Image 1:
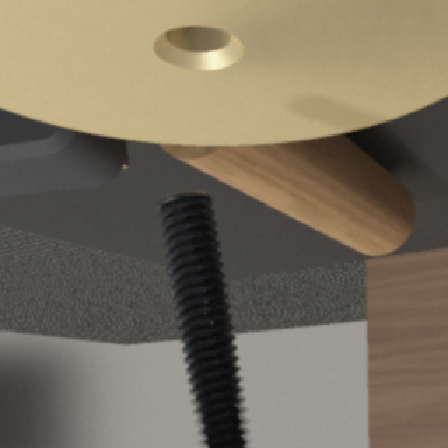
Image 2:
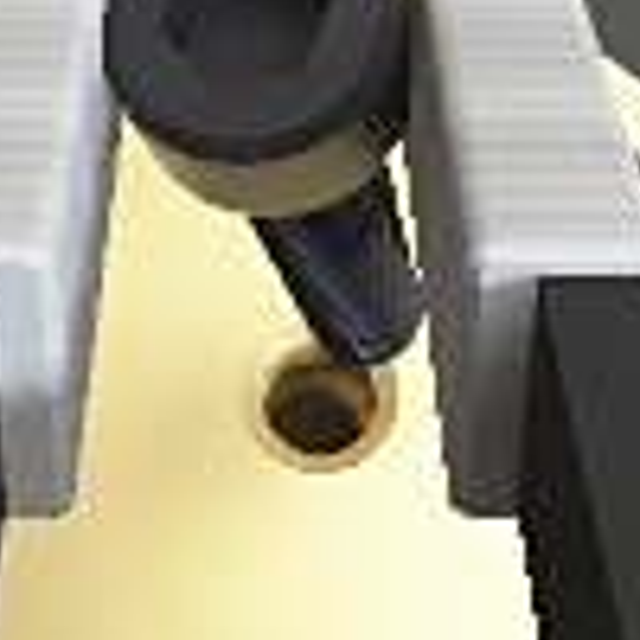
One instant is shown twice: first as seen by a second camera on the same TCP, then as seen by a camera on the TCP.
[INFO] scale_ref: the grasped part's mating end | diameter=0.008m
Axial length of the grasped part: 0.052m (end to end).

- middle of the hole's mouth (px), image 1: (198, 49)
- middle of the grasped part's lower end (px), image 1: (184, 200)
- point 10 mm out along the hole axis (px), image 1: (200, 123)
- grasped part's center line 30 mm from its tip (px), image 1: (220, 413)
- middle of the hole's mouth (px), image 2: (320, 393)
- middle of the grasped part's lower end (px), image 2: (366, 311)
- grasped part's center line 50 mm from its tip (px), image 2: (251, 23)
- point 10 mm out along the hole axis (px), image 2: (324, 362)
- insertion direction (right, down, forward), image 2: [0.00, 0.40, 0.92]
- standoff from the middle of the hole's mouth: 20.2 mm
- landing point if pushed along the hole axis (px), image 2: (351, 381)
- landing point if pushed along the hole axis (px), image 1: (181, 52)
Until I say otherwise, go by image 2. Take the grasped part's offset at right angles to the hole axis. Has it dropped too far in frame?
No
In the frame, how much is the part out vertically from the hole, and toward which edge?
1.0 mm, toward the top edge
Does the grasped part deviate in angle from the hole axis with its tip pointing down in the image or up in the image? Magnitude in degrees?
up, 2 degrees
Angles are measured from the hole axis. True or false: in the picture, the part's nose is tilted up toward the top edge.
True
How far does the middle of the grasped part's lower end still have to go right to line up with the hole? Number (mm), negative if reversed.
-2.4
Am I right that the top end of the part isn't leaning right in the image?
Yes
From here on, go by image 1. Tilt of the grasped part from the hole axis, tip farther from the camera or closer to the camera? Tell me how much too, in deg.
farther, 2 degrees
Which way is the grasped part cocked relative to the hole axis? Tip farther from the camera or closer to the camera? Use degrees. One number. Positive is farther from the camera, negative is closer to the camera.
2
